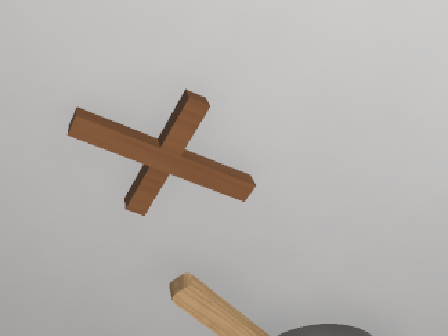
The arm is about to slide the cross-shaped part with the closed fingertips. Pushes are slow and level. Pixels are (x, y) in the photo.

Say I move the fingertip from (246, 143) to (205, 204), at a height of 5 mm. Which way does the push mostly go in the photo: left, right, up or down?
down

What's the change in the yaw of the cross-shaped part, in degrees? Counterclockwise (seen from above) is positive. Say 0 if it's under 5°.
-29
